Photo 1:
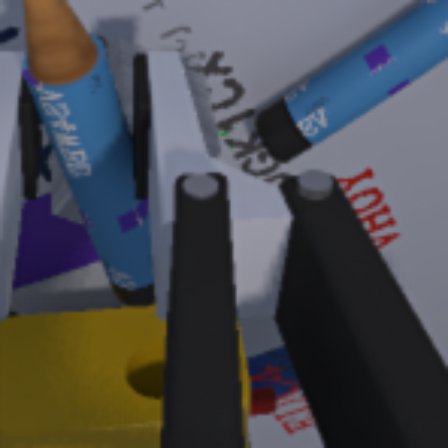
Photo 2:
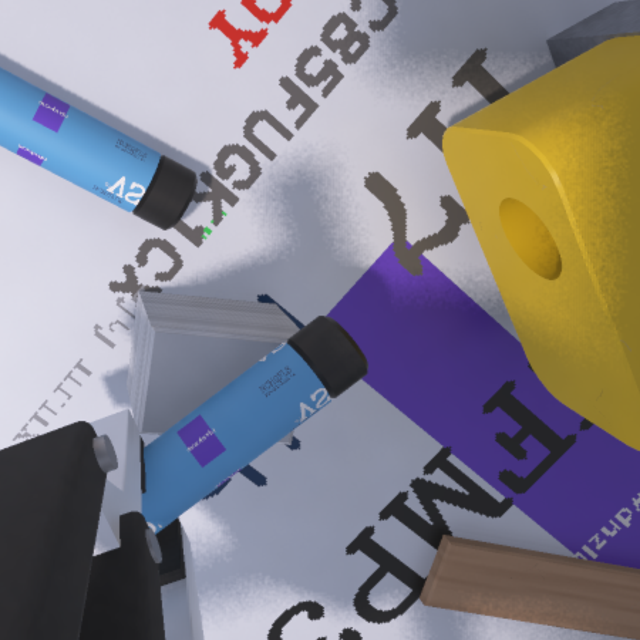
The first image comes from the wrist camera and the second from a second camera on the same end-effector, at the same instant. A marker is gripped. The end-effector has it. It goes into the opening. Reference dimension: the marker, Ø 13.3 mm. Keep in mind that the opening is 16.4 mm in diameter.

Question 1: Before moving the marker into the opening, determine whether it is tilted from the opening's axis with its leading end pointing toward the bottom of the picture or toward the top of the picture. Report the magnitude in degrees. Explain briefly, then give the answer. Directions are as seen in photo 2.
Leading end at [346, 341]
30 mm back along its center line: [213, 442]
If it were straight, that would be at [199, 420]
The difference has a component of 25.7 px toward the bottom of the picture
At about 5.67 px/mm, that's 25.7 / 5.67 = 4.5 mm
Its back end leans asin(4.5 / 30) = 9° that way, so its leading end points toward the top of the picture
Final answer: up, 9 degrees

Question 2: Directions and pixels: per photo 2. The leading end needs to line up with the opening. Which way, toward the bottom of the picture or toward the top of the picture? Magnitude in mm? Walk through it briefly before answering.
Leading end at [346, 341], opening at [529, 239]
Gap along the axis ≈ 36.2 mm
Pushed straight in, it lands at [530, 243]
Its miss has a component of 4.3 px toward the bottom of the picture
Scale that way ≈ 5.8 px/mm
Offset = 4.3 / 5.8 = 0.7 mm
Final answer: up, 0.7 mm

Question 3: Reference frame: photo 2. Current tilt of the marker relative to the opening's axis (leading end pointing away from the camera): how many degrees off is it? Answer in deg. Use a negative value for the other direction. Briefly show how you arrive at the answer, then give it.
If it were straight, the marker would be seen about 81° from end-on
It's seen about 79° from end-on
Its back end leans 81 - 79 = 2° nearer to the camera, so its leading end points further from the camera
Final answer: +2

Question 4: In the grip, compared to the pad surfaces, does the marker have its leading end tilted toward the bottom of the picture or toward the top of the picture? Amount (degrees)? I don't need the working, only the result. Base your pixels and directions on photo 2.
up, 13 degrees
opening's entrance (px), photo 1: [159, 370]
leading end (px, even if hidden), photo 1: [144, 283]
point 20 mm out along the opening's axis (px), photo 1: [153, 325]
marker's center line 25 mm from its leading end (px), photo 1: [119, 217]
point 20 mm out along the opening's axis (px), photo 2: [426, 293]
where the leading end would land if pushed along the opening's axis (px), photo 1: [155, 370]
